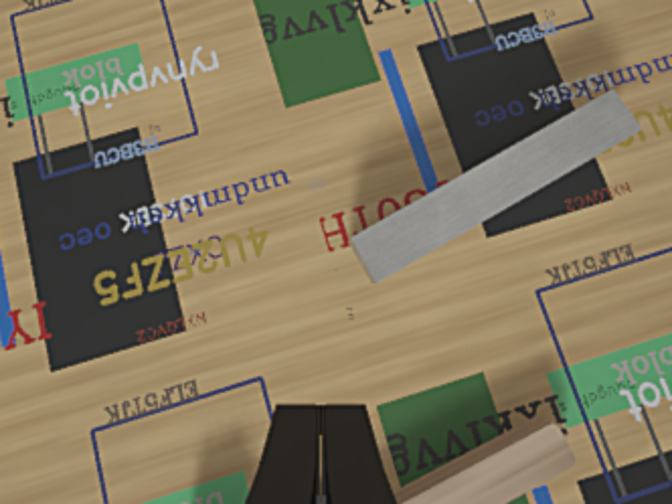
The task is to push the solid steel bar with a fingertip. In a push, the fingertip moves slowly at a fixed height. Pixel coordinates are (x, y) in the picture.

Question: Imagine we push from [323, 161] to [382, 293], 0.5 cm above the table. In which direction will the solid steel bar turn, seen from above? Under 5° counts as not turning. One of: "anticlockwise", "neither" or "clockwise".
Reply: anticlockwise
